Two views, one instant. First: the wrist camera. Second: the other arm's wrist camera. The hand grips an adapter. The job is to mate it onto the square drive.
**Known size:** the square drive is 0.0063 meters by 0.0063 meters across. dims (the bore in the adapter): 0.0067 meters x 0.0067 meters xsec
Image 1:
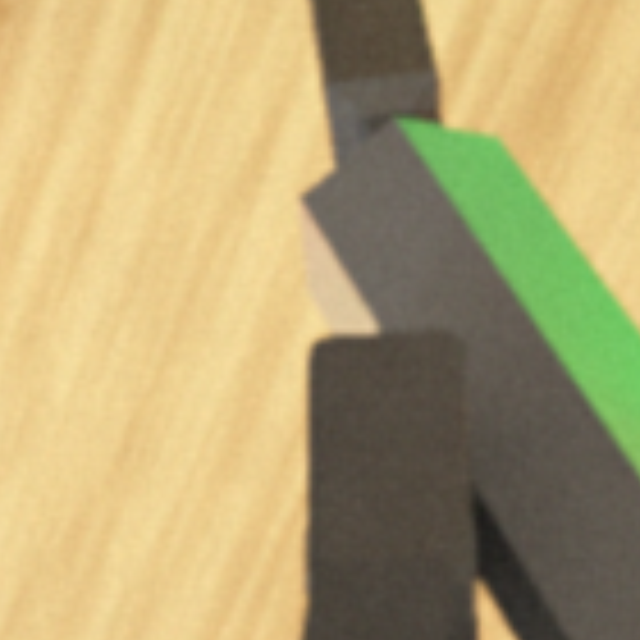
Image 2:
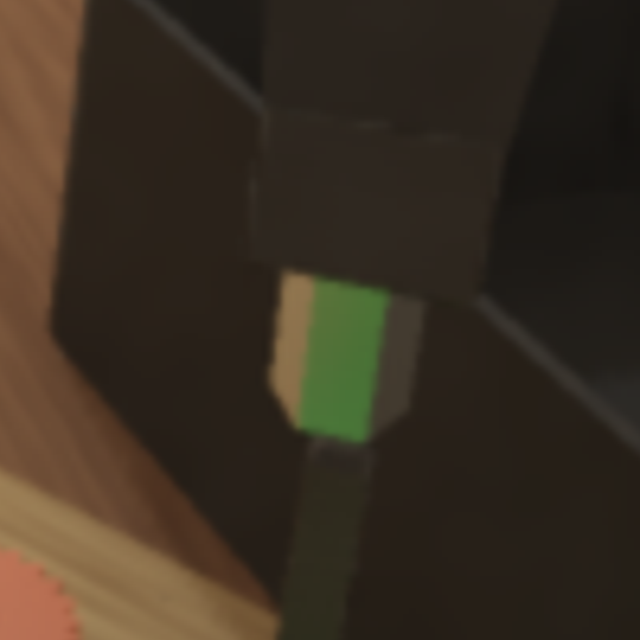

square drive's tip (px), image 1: (388, 138)
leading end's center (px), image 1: (399, 210)
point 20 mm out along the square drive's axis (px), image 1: (434, 381)
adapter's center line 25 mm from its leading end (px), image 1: (602, 518)
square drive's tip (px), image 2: (343, 443)
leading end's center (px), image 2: (339, 398)
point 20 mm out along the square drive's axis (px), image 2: (375, 267)
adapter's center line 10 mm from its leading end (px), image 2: (349, 324)
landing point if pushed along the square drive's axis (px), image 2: (331, 440)
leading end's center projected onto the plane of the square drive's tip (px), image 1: (389, 155)
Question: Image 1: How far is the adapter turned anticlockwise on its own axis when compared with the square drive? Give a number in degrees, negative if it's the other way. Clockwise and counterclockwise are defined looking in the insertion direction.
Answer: 0
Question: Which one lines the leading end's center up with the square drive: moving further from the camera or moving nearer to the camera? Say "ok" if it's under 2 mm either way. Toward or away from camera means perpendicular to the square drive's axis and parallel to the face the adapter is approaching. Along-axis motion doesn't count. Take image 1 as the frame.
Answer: ok
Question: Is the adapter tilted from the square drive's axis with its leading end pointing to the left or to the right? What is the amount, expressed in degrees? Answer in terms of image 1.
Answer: left, 16°
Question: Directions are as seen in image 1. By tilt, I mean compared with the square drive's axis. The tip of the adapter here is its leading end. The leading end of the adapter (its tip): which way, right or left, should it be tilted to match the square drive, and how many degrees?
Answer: Right, 16°
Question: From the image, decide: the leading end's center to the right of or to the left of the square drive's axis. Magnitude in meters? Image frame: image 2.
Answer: left, 0.001 m
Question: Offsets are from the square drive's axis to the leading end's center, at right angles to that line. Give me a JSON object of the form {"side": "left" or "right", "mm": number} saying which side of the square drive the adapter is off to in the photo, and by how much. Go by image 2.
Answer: {"side": "left", "mm": 1}
